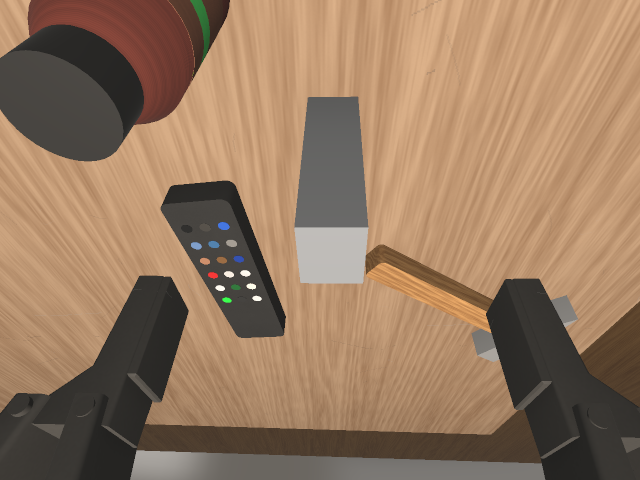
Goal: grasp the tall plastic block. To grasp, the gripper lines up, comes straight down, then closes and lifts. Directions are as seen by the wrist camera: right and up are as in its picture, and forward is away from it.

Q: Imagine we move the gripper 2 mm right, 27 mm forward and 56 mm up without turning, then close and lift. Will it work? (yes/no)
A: no

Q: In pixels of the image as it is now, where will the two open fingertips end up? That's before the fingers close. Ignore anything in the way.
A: [212, 140] and [466, 138]

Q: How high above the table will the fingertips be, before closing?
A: 53 mm
